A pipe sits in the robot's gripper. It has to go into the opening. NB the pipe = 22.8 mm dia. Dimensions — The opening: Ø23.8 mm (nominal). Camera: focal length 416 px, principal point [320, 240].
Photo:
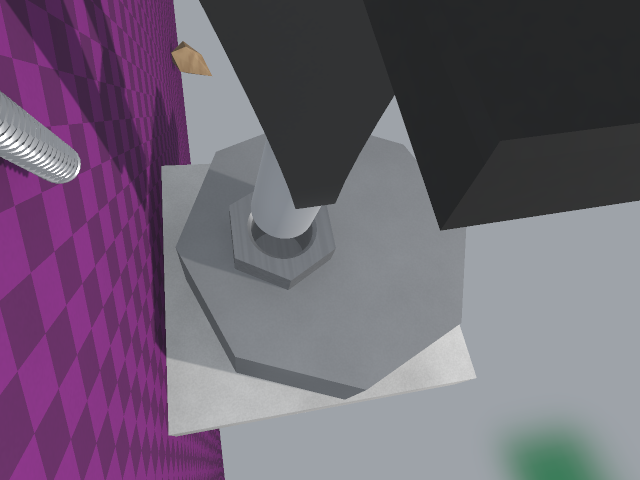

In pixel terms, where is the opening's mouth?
[282, 226]
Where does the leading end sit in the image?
[282, 209]
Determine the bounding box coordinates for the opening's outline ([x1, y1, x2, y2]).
[251, 200, 313, 255]
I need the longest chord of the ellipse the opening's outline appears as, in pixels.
62 px
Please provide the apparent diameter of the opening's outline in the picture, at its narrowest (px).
54 px
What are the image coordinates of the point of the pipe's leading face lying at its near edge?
[277, 237]
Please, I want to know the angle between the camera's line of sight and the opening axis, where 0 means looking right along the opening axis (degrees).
28 deg
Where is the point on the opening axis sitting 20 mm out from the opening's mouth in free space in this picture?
[287, 199]
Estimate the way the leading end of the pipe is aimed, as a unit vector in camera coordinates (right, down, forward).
[-0.26, 0.38, 0.89]
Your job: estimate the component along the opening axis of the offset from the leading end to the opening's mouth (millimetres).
12.6 mm
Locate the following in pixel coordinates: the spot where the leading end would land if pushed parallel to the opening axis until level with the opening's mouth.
[279, 225]
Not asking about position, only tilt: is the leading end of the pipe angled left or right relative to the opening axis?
left
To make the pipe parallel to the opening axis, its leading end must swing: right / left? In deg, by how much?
right, 5 deg
